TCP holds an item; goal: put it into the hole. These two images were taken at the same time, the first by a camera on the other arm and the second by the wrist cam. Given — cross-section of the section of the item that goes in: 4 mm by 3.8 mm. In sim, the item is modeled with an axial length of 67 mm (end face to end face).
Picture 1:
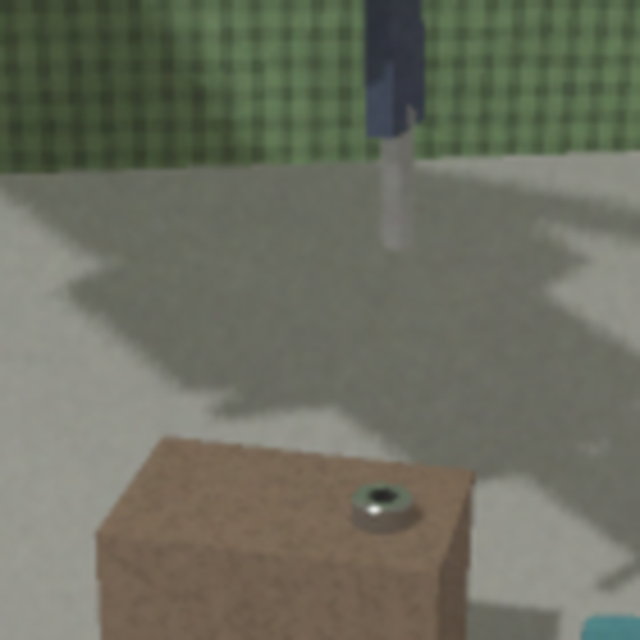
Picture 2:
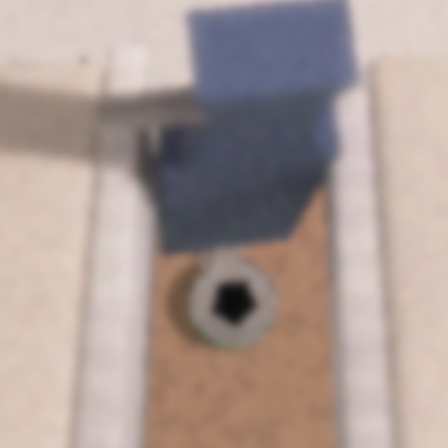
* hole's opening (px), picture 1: (382, 495)
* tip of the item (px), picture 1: (397, 244)
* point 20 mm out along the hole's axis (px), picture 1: (386, 356)
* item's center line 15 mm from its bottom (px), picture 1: (395, 127)
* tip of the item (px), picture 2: (214, 247)
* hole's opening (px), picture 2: (233, 301)
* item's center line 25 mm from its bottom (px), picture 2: (228, 199)
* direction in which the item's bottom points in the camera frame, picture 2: [-0.09, 0.33, 0.94]
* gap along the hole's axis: 34 mm
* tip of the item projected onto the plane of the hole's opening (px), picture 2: (216, 300)
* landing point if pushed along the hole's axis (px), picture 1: (390, 491)

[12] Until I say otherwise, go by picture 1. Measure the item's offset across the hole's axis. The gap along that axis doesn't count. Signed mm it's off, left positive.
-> -1 mm

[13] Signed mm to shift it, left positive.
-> 1 mm

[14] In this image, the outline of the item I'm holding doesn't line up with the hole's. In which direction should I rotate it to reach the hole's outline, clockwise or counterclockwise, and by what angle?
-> Counterclockwise, 16°.

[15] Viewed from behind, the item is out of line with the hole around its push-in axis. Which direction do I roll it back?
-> Counterclockwise

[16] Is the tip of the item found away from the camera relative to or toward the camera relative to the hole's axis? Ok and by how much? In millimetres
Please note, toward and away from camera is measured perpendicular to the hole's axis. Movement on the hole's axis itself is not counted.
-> 1 mm away

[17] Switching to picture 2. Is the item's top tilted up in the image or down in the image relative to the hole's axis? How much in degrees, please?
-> 2° down

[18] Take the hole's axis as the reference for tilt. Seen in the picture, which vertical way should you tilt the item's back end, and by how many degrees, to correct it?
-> Up, 2°

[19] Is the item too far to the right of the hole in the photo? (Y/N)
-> N

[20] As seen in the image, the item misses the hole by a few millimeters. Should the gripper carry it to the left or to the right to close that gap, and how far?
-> To the right, 2 mm
